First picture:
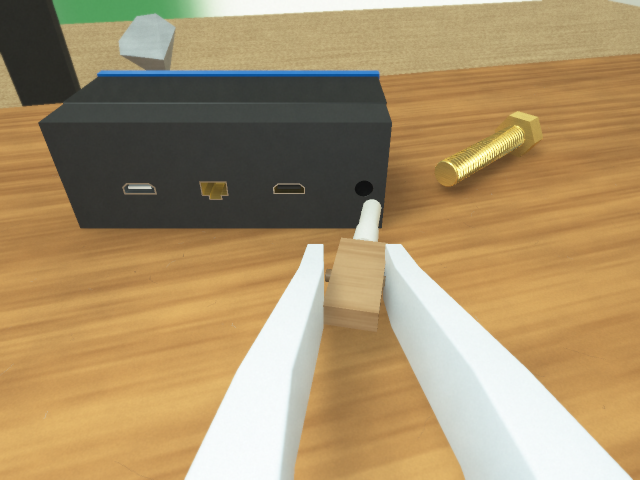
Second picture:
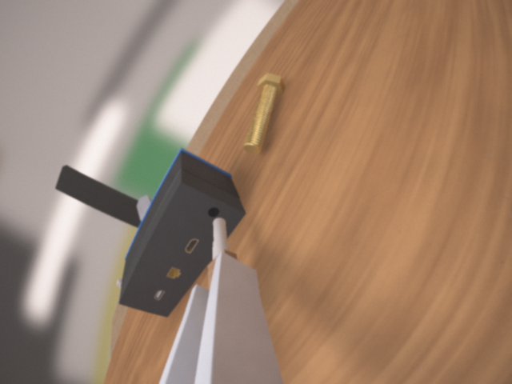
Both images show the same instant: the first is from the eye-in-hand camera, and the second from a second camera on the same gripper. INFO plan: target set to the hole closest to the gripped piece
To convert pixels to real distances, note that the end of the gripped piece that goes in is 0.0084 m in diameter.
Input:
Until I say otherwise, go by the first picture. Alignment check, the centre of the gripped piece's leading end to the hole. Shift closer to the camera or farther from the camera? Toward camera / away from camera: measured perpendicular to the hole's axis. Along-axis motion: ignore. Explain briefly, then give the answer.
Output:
The first picture: tip at (372, 206), hole at (363, 188)
The second picture: tip at (219, 222), hole at (213, 212)
Let g be the gap along the axis, d the offset away from the first picture's camera, and s the offset to the right in the first picture
s ≈ 2.4 mm
In the first picture it looks 8.8 mm out along the axis: 0.51 g + 0.86 d - 0.01 s = 8.8
In the second picture it looks 2.2 mm across the axis (right is positive): 0.86 d + 0.51 s = 2.2
Solving: g = 15.4 mm, d = 1.1 mm
Answer: closer
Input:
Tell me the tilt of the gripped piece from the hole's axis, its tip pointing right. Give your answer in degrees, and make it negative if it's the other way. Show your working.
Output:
Tip at (372, 206)
50 mm back along its center line: (357, 277)
If it were straight, that would be at (384, 280)
The difference has a component of 26.0 px left
At about 2.74 px/mm, that's 26.0 / 2.74 = 9.5 mm
Its rear end leans asin(9.5 / 50) = 11° that way, so its tip points right
Answer: +11
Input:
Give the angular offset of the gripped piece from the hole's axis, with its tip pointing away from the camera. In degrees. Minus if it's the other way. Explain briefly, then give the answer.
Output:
Tip at (372, 206)
50 mm back along its center line: (357, 277)
If it were straight, that would be at (384, 280)
The difference has a component of 4.4 px closer to the camera
At about 2.04 px/mm, that's 4.4 / 2.04 = 2.2 mm
Its rear end leans asin(2.2 / 50) = 3° that way, so its tip points farther from the camera
Answer: +3
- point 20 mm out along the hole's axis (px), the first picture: (367, 211)
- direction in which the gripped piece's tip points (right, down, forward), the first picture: [0.19, -0.58, 0.79]
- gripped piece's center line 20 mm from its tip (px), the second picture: (220, 244)
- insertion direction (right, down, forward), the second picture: [-0.27, -0.48, 0.84]
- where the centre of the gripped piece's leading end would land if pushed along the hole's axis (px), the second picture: (216, 210)
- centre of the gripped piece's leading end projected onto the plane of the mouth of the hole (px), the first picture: (369, 189)
